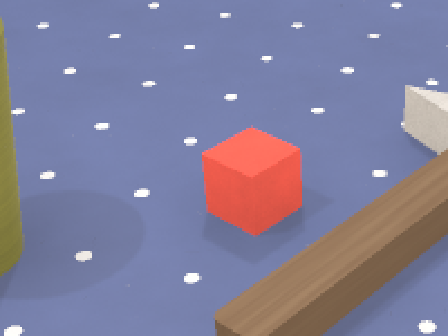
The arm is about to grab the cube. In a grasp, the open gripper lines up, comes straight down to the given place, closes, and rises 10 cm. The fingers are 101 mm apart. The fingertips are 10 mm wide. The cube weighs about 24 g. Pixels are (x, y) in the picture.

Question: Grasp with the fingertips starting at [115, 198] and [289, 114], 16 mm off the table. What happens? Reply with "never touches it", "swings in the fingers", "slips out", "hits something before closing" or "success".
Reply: never touches it
